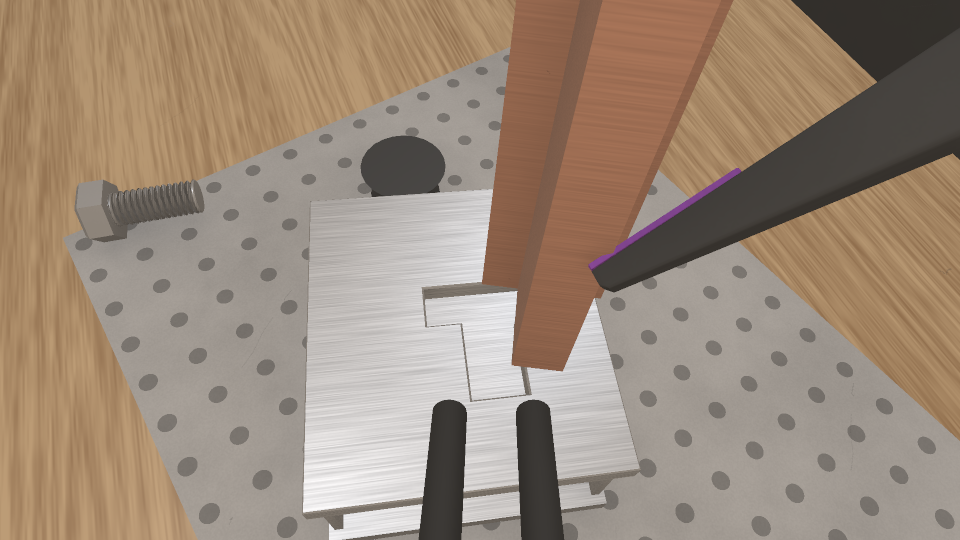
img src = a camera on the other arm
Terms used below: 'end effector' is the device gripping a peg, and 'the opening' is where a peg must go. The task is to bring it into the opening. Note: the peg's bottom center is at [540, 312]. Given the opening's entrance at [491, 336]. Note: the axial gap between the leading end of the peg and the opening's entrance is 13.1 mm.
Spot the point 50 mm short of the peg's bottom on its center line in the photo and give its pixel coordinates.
[568, 214]
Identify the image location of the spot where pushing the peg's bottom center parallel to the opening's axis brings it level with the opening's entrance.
[535, 330]
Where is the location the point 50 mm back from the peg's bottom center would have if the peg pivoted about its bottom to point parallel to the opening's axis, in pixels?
[565, 217]
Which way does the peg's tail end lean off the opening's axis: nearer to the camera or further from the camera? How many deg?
further, 1 degree
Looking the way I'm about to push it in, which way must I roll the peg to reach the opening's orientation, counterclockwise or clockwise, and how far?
Counterclockwise, 13°.
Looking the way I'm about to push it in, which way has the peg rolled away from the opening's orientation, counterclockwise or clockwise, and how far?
Clockwise, 13°.
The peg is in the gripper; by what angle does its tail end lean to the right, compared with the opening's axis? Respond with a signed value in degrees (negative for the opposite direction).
1
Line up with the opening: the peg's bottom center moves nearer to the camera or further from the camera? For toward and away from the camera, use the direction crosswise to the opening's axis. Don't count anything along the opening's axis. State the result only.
nearer
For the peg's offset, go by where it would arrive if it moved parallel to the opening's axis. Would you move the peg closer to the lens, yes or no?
Yes
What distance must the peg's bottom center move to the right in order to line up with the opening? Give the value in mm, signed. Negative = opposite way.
-13.9
